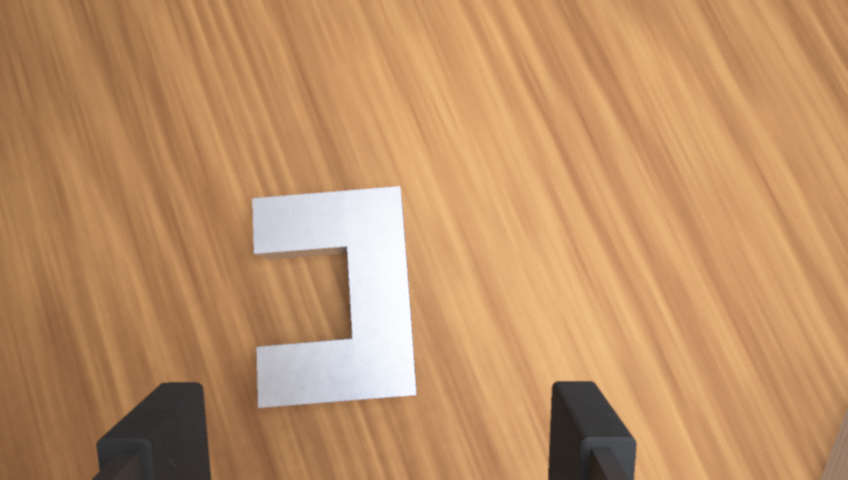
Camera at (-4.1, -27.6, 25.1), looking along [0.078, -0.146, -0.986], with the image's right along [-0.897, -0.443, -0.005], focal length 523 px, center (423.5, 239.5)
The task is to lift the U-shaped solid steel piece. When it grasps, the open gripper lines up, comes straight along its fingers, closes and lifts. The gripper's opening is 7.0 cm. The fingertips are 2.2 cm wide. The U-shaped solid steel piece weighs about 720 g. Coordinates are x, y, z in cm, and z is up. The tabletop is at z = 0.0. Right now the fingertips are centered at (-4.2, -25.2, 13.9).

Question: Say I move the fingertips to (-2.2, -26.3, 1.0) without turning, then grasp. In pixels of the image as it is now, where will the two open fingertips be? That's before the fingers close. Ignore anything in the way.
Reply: (298, 334) and (452, 333)

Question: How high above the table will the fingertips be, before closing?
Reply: 1.0 cm

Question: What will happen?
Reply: A finger hits the U-shaped solid steel piece on the way in.
